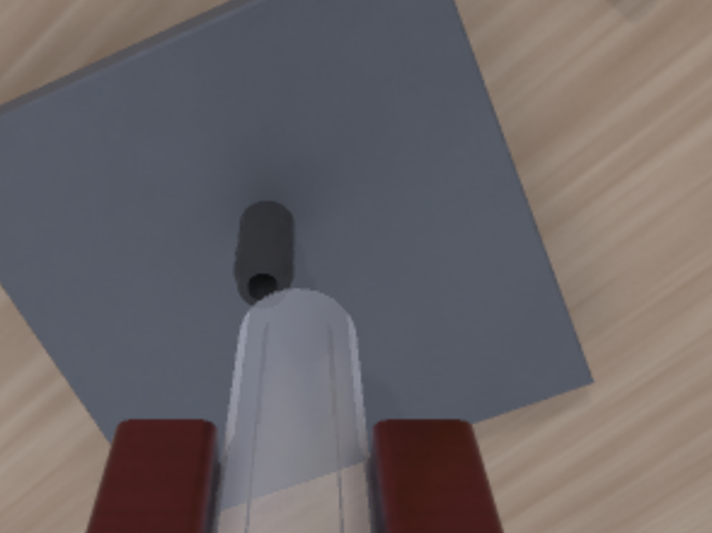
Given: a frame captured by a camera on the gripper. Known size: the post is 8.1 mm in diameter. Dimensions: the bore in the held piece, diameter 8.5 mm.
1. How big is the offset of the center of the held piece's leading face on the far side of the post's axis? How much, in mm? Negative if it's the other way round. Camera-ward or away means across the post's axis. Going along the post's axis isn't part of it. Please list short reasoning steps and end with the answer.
Leading end at [297, 339], post at [262, 287]
Gap along the axis ≈ 7.2 mm
Pushed straight on, it lands at [297, 306]
Its miss has a component of 18.2 px away from the camera
Scale that way ≈ 6.77 px/mm
Offset = 18.2 / 6.77 = 2.7 mm
Final answer: 2.7
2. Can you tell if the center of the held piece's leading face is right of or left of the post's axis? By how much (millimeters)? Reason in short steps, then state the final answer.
Leading end at [297, 339], post at [262, 287]
Gap along the axis ≈ 7.2 mm
Pushed straight on, it lands at [297, 306]
Its miss has a component of 35.3 px right
Scale that way ≈ 7.88 px/mm
Offset = 35.3 / 7.88 = 4.5 mm
Final answer: Right, 4.5 mm
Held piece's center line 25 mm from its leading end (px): [295, 487]
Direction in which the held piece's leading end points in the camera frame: [0.01, -0.37, 0.93]
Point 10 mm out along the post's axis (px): [259, 332]
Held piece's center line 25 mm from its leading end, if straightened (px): [298, 495]
